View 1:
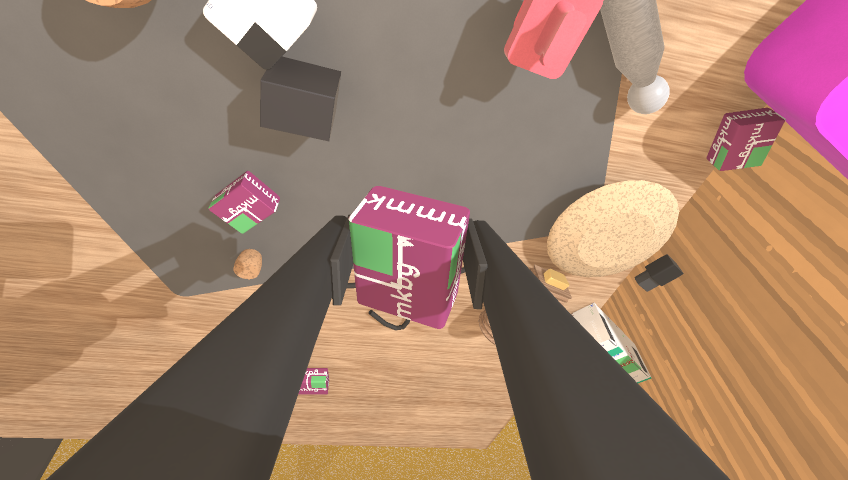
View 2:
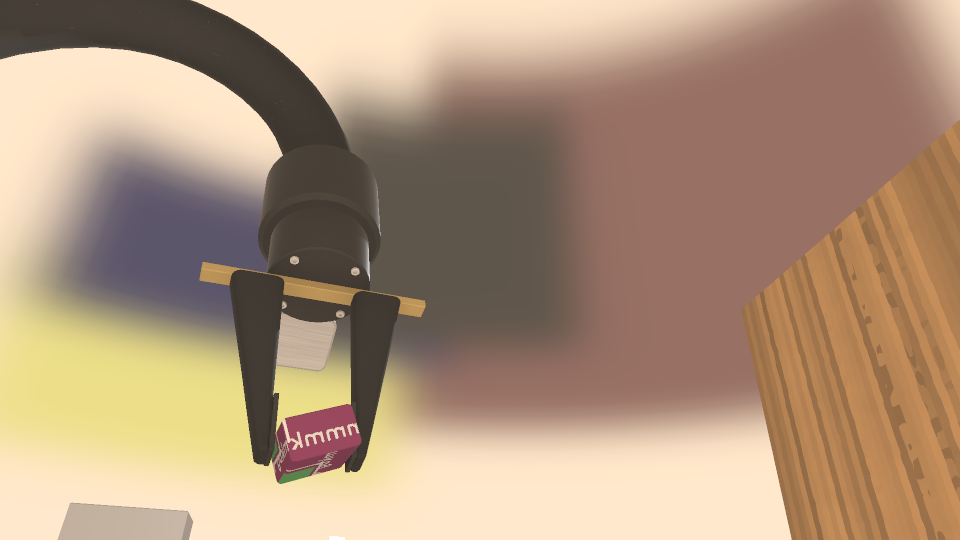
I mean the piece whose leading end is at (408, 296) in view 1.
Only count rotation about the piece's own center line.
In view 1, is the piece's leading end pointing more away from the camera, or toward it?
Away
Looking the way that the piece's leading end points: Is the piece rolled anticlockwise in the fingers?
No
